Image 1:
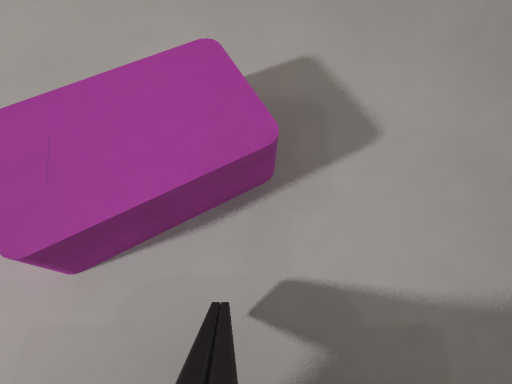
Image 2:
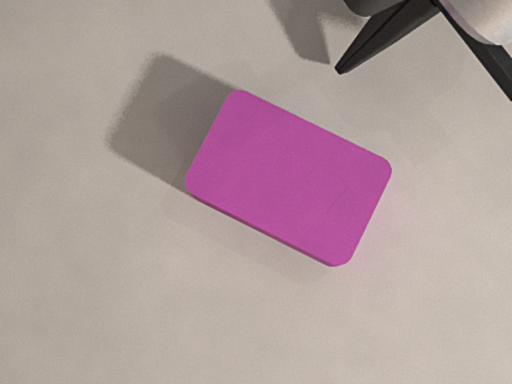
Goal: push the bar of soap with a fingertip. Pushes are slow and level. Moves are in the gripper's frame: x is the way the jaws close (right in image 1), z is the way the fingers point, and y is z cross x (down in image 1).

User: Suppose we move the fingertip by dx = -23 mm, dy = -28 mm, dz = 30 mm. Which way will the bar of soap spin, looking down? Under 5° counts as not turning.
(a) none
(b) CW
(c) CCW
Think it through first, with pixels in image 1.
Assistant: The push goes from (221, 312) to (160, 184).
In image 1, it goes mostly up.
The center of mass is at (142, 148). Projected to the push's height, it's at (146, 155).
The push's line passes through the center of mass.
Pushing up, through the center of mass, slides it with almost no turn.
Answer: a
